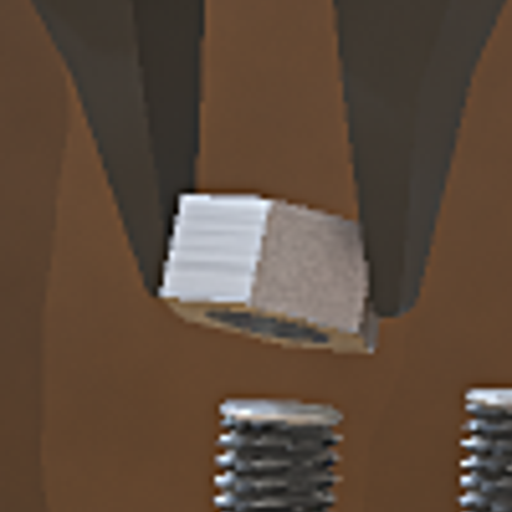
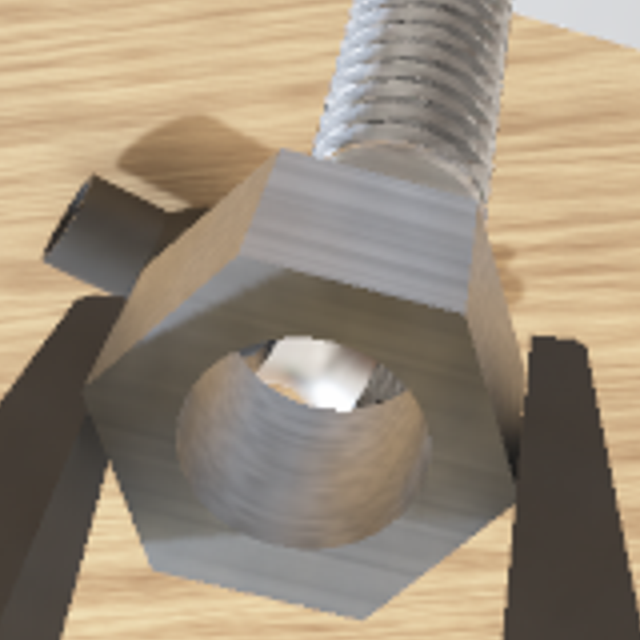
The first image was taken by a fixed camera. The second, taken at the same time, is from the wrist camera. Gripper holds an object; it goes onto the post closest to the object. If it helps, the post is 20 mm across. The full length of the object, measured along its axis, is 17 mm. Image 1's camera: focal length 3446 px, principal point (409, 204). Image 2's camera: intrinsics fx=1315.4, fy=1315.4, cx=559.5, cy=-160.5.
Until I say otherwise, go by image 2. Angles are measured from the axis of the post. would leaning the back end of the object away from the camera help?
yes
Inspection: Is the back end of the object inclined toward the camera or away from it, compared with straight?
The back end is inclined 15.0° toward the camera.
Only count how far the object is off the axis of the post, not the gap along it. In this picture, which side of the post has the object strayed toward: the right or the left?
It has strayed toward the left.
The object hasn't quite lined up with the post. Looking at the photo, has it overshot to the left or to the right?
It has overshot to the left.
